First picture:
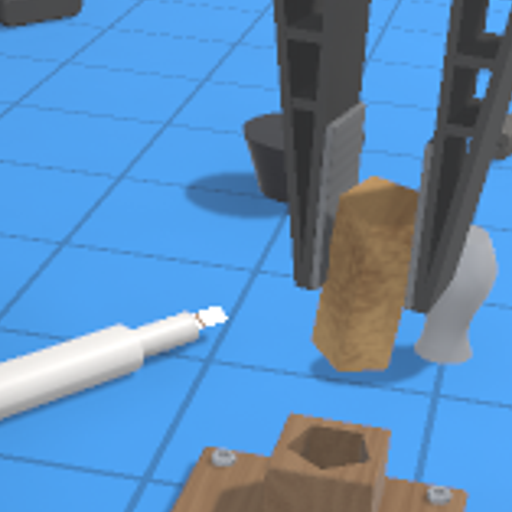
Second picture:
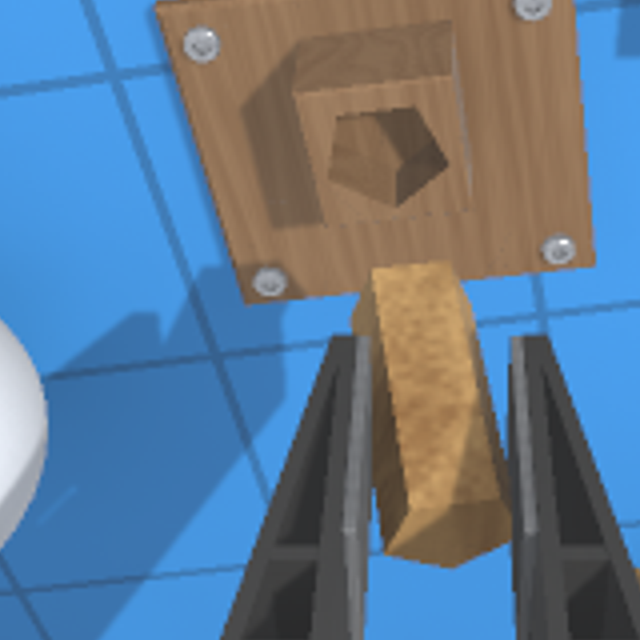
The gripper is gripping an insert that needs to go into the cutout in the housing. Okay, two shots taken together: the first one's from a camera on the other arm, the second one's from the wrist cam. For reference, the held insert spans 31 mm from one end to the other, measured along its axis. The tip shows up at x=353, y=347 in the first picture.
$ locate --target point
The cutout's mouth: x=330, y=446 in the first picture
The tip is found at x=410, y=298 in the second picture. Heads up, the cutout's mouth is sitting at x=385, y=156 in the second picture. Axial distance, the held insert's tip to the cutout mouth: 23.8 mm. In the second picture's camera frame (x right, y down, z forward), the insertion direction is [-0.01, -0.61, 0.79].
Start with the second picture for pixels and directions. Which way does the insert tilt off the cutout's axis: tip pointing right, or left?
left

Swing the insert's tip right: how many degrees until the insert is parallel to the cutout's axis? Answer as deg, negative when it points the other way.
9

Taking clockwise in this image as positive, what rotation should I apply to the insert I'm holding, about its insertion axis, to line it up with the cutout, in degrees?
-8°

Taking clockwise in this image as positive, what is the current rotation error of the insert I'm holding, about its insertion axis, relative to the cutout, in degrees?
+8°

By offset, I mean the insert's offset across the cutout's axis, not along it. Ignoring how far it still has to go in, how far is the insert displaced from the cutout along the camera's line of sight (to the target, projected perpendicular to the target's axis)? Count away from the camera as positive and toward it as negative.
+4 mm

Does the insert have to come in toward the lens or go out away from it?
in

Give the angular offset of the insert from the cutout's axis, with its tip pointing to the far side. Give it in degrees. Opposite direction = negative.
-11

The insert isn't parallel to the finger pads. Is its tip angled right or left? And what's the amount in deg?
9° left

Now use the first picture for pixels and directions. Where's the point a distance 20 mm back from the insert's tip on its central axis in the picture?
x=374, y=257

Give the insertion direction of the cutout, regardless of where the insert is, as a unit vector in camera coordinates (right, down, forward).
[-0.07, 0.84, 0.54]

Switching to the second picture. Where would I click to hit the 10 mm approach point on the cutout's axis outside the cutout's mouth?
x=383, y=201

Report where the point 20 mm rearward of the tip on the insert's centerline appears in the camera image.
x=437, y=443

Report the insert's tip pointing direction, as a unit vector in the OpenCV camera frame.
[-0.16, -0.75, 0.65]

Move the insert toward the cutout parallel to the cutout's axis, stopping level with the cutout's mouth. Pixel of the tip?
x=412, y=181

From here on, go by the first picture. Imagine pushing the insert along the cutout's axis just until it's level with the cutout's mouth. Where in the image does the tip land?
x=341, y=461
